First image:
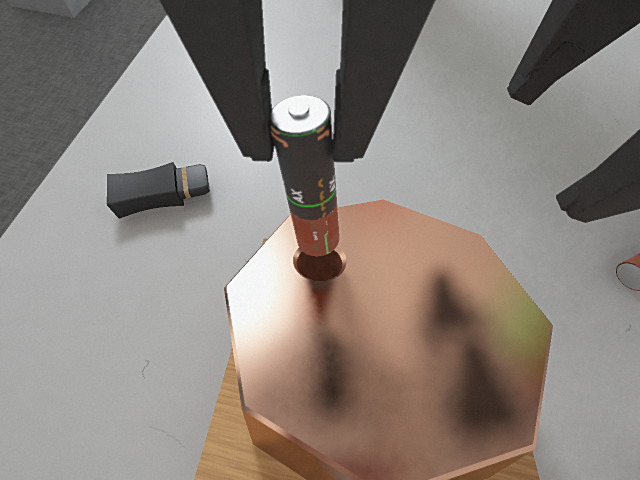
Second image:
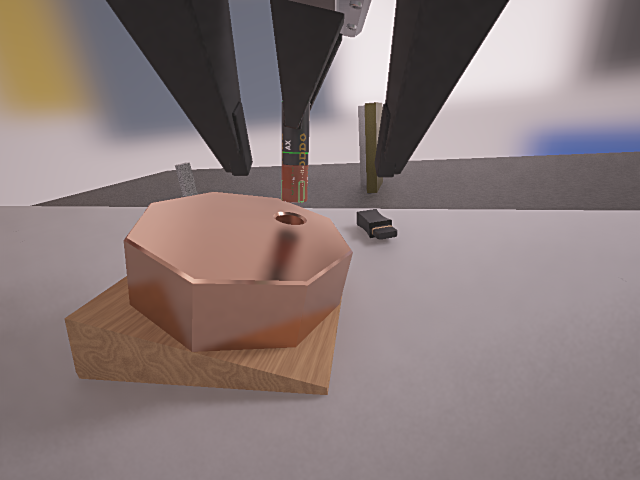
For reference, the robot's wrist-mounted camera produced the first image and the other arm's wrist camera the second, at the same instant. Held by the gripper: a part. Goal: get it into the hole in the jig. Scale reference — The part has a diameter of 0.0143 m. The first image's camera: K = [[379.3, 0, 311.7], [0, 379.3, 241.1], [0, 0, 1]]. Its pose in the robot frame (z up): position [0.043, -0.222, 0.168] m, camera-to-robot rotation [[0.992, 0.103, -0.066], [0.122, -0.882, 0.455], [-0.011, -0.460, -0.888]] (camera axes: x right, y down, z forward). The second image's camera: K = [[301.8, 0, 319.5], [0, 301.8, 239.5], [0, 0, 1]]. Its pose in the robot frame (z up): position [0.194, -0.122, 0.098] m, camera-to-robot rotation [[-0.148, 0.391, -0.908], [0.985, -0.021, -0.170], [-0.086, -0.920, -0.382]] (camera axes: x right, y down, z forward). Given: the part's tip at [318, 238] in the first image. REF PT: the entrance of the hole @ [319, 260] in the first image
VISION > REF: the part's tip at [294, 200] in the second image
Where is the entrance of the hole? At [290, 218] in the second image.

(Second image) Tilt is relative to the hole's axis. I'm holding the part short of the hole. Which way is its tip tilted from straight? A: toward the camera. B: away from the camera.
A
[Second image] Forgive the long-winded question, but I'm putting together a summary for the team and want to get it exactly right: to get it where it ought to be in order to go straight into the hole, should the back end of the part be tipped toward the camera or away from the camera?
Toward
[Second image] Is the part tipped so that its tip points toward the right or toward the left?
Its tip points toward the right.
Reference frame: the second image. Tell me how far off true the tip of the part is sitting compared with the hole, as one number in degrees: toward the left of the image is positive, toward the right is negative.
-8°
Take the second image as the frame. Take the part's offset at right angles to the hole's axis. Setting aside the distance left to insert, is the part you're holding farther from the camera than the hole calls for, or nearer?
Farther
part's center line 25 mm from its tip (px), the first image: [310, 187]
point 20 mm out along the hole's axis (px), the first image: [321, 219]
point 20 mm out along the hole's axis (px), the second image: [295, 183]
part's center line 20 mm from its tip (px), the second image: [294, 163]
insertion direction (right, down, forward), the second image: [-0.18, 0.89, 0.41]
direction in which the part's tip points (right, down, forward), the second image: [-0.04, 0.95, 0.30]
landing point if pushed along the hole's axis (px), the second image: [291, 217]
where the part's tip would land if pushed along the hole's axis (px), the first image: [317, 258]
